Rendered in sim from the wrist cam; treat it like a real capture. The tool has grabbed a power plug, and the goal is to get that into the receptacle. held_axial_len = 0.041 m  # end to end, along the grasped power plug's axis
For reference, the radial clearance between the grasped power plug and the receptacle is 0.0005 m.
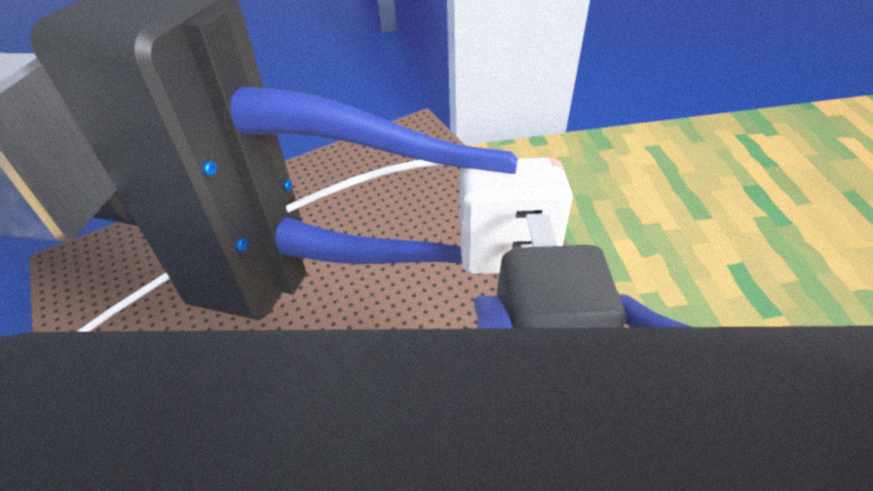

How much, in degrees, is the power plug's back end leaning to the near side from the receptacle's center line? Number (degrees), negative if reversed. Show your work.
If it were straight, the power plug would be seen about 44° from end-on
It's seen about 48° from end-on
Its back end leans 48 - 44 = 4° to the far side, so its leading end points to the near side
So: -4
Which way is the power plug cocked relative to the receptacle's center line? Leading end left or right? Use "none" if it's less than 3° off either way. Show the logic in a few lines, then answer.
Leading end at [534, 230]
30 mm back along its center line: [555, 316]
If it were straight, that would be at [554, 312]
The difference has a component of 0.2 px right
At about 4.08 px/mm, that's 0.2 / 4.08 = 0.0 mm
Its back end leans asin(0.0 / 30) = 0° that way
So: none
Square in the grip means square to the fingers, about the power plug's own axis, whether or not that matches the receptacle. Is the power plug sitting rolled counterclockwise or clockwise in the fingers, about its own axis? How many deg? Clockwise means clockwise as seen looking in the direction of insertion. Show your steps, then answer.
Across its leading end, its midline runs from [523, 231] to [544, 230]
Square in the fingers, that would run from [523, 231] to [544, 230]
So it's rolled about 0°
So: 0°
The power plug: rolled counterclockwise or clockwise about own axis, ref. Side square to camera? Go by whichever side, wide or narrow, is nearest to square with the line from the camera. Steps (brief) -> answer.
Across its leading end, its midline runs from [523, 231] to [544, 230]
Square to the camera, that would run from [523, 233] to [544, 228]
So it's rolled about 17° clockwise
So: clockwise
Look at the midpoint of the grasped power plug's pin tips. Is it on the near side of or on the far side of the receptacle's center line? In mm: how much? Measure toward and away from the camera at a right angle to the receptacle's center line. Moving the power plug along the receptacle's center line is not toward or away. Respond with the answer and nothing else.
near side, 5.4 mm
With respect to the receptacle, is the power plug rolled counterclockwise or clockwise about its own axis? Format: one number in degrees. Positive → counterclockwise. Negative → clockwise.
-1
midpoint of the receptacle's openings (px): [527, 229]
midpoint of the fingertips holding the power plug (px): [551, 301]
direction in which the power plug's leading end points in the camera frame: [-0.04, -0.74, 0.68]
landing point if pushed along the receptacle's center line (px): [530, 215]
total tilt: 3°
